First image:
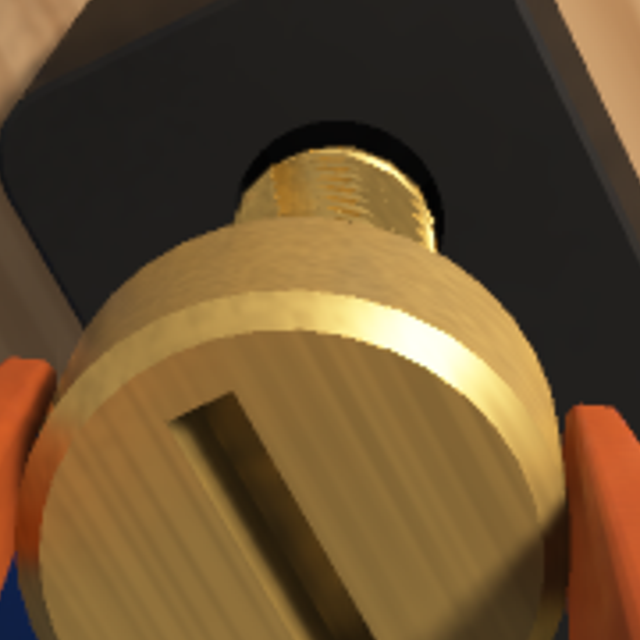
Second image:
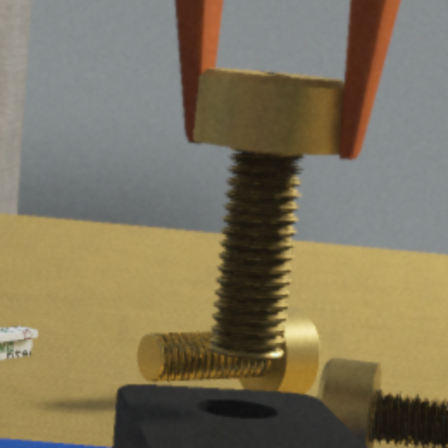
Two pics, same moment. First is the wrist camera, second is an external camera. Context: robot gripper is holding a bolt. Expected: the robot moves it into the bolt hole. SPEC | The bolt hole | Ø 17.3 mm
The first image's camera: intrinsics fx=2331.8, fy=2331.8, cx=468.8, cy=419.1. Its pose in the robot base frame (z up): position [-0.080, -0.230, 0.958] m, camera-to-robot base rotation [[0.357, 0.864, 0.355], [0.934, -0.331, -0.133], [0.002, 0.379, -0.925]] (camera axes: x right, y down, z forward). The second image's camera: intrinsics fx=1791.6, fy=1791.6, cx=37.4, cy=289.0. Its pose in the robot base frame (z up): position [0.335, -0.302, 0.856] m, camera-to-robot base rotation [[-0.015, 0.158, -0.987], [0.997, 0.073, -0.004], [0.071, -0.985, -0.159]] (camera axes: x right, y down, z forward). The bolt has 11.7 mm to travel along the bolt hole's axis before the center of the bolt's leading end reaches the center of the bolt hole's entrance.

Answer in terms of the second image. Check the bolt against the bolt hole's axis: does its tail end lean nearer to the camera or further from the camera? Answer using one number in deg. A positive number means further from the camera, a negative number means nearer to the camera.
0
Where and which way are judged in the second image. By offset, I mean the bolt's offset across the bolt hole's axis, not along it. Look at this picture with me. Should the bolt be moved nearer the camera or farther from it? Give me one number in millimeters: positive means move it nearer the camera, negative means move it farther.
+2 mm
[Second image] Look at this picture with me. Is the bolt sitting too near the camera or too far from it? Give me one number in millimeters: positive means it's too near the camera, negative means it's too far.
-2 mm
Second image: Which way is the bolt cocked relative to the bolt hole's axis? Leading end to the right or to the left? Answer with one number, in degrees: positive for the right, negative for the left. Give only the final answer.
-1
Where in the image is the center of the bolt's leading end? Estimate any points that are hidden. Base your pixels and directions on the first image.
(334, 243)
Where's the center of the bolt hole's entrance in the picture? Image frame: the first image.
(338, 222)
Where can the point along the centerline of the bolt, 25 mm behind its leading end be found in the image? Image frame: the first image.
(319, 356)
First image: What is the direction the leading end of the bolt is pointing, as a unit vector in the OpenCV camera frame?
[-0.01, -0.37, 0.93]
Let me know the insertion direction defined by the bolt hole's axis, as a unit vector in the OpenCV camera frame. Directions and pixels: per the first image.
[0.00, -0.38, 0.93]
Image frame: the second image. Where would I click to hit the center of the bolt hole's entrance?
(236, 408)
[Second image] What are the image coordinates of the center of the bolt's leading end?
(245, 352)
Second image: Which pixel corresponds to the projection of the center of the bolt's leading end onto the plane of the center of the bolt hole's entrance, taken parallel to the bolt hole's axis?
(240, 407)
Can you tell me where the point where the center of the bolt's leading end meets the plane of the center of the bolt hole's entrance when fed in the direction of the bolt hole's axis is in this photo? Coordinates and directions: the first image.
(341, 199)
